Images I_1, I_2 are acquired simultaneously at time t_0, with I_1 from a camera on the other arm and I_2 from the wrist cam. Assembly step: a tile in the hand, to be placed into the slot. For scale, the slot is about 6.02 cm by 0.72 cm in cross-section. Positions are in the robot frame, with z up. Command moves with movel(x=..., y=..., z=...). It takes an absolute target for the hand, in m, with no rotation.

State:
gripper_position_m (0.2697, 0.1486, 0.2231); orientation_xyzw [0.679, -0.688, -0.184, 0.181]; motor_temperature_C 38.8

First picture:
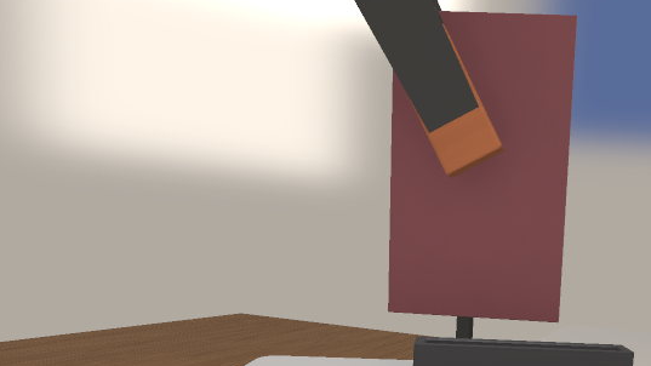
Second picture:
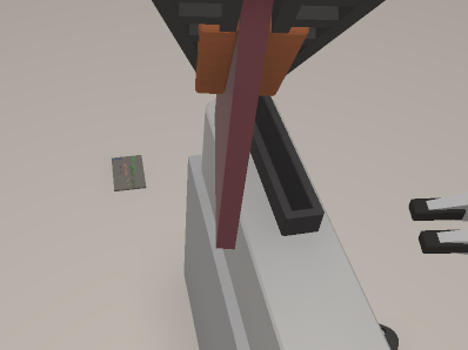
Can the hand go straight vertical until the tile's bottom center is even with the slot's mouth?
movel(x=0.2697, y=0.1486, z=0.2183)
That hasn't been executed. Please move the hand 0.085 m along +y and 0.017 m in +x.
movel(x=0.2867, y=0.2336, z=0.2231)
